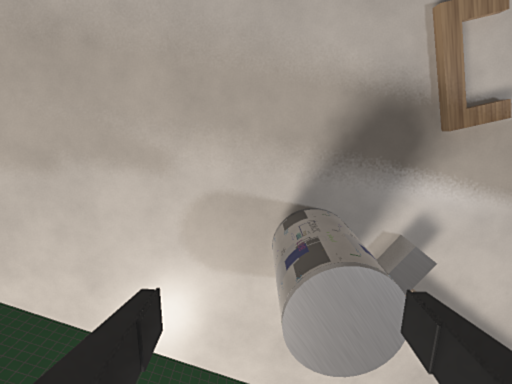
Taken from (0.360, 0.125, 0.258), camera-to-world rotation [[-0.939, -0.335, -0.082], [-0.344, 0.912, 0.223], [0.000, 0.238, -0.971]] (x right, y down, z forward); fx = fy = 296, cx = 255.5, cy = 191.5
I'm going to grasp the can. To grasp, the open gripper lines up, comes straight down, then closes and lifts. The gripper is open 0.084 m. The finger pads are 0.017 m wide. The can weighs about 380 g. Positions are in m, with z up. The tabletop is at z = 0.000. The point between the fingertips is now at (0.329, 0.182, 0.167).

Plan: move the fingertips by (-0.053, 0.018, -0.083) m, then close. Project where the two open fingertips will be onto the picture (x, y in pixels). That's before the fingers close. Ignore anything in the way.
(271, 277) and (401, 278)

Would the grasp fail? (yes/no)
no

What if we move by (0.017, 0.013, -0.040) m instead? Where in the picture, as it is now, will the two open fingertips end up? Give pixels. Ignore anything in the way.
(146, 269) and (319, 270)

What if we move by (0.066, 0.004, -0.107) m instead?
(114, 187) and (237, 188)

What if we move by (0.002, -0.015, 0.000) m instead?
(168, 269) and (417, 272)

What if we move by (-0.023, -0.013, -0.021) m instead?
(239, 268) and (442, 270)

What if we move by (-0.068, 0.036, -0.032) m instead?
(293, 369) and (461, 370)

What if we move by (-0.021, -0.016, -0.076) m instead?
(244, 217) and (385, 218)

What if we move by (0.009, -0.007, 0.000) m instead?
(143, 283) and (390, 285)

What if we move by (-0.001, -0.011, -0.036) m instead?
(194, 240) and (377, 242)
